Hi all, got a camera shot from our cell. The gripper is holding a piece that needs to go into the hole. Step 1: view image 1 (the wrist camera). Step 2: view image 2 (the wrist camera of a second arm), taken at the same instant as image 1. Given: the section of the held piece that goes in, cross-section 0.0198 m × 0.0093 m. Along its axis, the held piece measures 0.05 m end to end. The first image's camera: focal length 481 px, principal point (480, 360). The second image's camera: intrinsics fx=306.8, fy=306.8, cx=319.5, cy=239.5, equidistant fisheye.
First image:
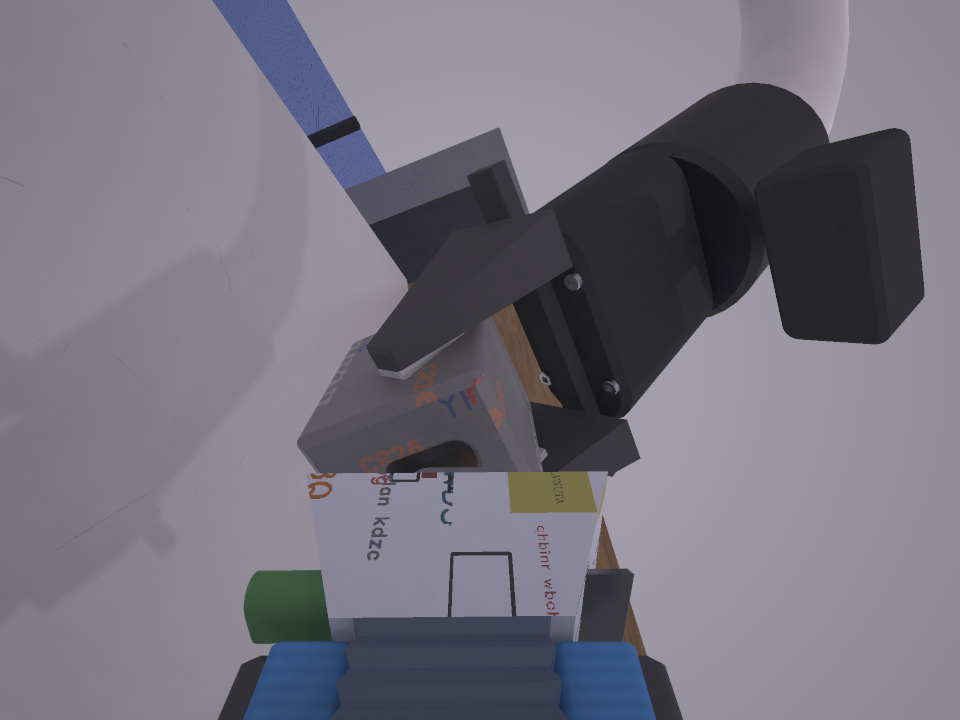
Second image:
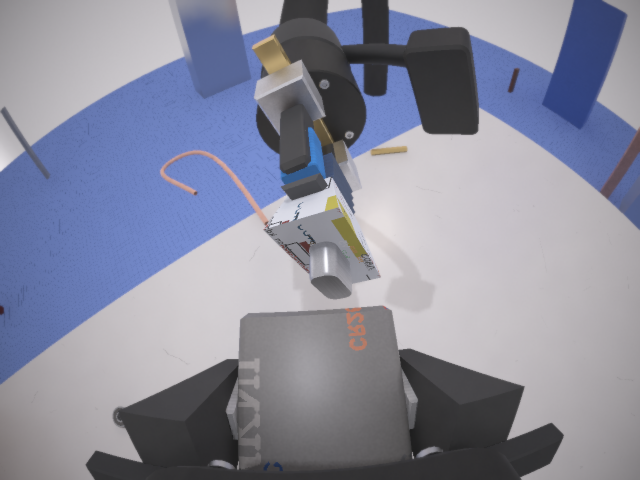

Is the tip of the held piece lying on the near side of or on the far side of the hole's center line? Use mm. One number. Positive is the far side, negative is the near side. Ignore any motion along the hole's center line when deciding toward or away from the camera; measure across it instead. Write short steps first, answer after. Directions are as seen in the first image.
The first image: leading end at (460, 487), hole at (430, 471)
The second image: leading end at (332, 288), hole at (328, 328)
Let g be the gap along the axis, d the offset away from the first image's camera, and s the offset to the right in the first image
s ≈ 6.2 mm
In the first image it looks 2.1 mm out along the axis: 0.63 g + 0.77 d - 0.04 s = 2.1
In the second image it looks 12.6 mm out along the axis: 0.95 g - 0.14 d + 0.28 s = 12.6
Solving: g = 10.6 mm, d = -5.6 mm
=> -5.6
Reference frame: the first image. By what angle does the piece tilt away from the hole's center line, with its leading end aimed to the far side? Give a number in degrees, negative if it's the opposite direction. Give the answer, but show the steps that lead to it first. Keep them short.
If it were straight, the piece would be seen about 41° from end-on
It's seen about 38° from end-on
Its tail end leans 41 - 38 = 3° to the near side, so its leading end points to the far side
=> 3
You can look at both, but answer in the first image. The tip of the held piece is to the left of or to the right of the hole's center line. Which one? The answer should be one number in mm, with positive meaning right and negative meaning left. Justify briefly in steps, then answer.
Leading end at (460, 487), hole at (430, 471)
Gap along the axis ≈ 10.6 mm
Pushed straight in, it lands at (462, 452)
Its miss has a component of 29.7 px right
Scale that way ≈ 4.79 px/mm
Offset = 29.7 / 4.79 = 6.2 mm
=> 6.2
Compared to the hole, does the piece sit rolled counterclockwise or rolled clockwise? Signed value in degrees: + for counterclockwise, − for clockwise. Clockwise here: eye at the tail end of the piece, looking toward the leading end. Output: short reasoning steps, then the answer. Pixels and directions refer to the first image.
Across its leading end, its midline runs from (410, 487) to (511, 486)
Matched to the hole, that would run from (415, 503) to (507, 470)
So it's rolled about 23° clockwise
=> -23
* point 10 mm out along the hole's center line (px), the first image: (426, 505)
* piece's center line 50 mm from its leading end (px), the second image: (326, 175)
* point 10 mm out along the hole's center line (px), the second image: (325, 300)
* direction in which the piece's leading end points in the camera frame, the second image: [0.03, 0.83, -0.55]
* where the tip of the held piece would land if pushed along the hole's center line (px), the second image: (334, 319)
